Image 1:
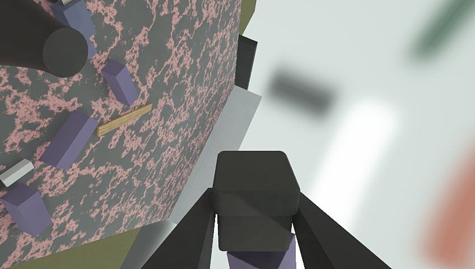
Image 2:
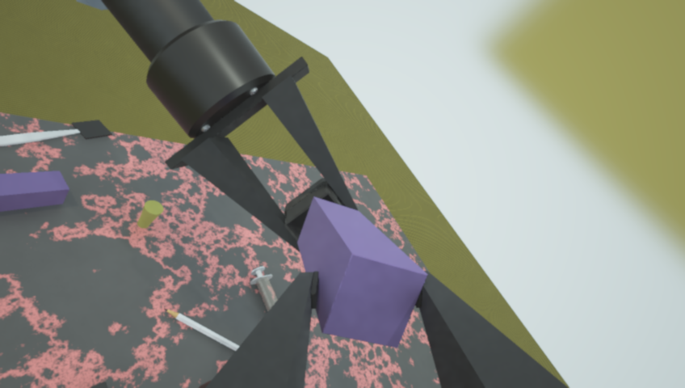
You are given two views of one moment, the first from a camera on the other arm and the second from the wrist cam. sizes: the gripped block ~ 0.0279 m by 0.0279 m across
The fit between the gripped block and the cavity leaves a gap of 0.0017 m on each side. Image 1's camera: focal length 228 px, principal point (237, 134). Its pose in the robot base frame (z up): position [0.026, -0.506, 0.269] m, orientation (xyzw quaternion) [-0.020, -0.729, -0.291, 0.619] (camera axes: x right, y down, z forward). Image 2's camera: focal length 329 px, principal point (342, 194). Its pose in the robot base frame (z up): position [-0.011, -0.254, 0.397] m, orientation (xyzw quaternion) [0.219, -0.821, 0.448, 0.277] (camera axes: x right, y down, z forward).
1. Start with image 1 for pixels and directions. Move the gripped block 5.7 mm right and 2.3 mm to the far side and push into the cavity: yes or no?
No. That move goes the wrong way. Tilt the gripped block's back end 7 degrees left, pivoting on its tip. Twist it 33 degrees clockwise, as seen from its back end. Move the gripped block 5.7 mm left and 2.3 mm to the far side. Then guide it straight in.
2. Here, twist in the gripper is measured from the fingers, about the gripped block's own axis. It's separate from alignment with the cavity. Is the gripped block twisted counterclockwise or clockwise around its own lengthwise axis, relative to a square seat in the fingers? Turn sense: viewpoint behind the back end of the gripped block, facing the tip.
clockwise
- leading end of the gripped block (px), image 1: (261, 242)
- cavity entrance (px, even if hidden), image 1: (252, 224)
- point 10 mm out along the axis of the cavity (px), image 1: (251, 237)
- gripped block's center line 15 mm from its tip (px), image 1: (263, 261)
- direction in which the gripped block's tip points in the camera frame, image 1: [-0.12, -0.90, -0.41]
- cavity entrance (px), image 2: (322, 228)
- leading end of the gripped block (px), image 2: (328, 226)
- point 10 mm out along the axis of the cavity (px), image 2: (323, 235)
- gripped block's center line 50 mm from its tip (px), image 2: (349, 260)
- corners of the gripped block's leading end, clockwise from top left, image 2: (313, 196), (358, 210), (342, 254), (297, 242)
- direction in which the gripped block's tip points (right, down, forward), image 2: [-0.22, -0.20, 0.95]
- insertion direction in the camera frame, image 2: [-0.12, -0.26, 0.96]
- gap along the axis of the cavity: 10.6 mm
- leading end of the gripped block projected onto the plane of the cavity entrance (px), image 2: (326, 220)
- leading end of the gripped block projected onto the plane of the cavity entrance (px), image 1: (262, 228)
